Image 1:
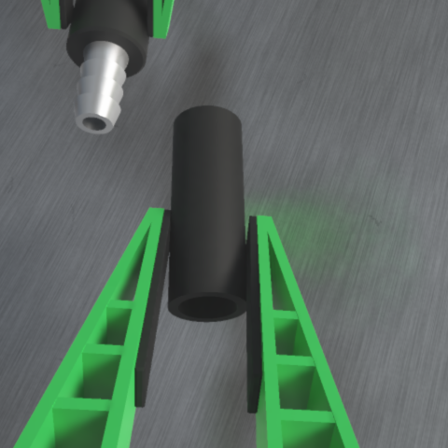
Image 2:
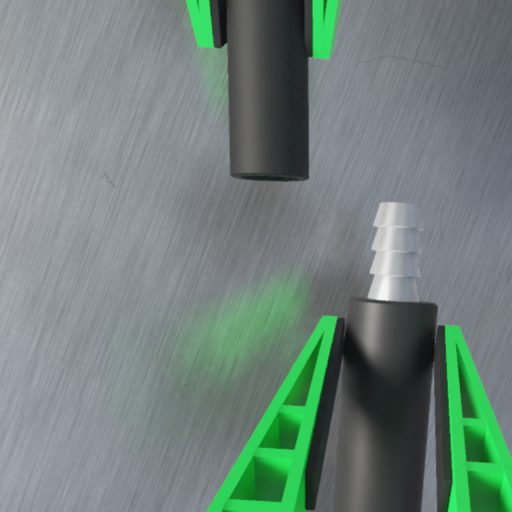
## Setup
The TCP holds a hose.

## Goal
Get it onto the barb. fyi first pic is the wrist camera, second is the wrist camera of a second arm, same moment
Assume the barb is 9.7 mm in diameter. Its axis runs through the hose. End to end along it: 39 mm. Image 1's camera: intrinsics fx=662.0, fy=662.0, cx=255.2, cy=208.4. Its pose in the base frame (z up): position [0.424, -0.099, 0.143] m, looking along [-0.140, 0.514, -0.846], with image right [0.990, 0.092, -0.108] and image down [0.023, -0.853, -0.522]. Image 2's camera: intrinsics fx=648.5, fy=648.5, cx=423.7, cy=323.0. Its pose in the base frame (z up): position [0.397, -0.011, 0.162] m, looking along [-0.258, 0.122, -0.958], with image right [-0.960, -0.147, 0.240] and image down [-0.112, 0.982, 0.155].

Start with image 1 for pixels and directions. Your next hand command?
Tilt the hose's tail end 3.4 deg left and 3.9 deg to the far side, pivoting on its leading end. Move the hose 22.5 mm left and 8.3 mm to the far side. Then push it straight on.
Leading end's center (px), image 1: (207, 126)
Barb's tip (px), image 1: (94, 123)
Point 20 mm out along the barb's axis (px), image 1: (79, 210)
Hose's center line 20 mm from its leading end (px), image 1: (207, 213)
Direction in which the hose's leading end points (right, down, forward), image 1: [-0.04, -0.86, 0.50]
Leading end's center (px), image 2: (270, 178)
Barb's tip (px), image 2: (400, 205)
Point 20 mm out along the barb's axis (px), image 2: (408, 96)
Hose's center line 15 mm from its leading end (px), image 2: (268, 90)
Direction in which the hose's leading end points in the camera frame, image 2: [-0.02, 0.99, 0.13]
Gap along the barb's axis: 2.1 mm
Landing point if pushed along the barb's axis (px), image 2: (269, 190)
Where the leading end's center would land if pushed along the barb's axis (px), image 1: (208, 117)
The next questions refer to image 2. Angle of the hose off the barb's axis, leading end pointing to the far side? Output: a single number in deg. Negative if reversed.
3.1
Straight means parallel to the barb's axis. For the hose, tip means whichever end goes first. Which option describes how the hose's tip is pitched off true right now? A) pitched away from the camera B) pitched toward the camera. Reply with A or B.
A
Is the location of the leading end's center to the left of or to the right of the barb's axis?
Left
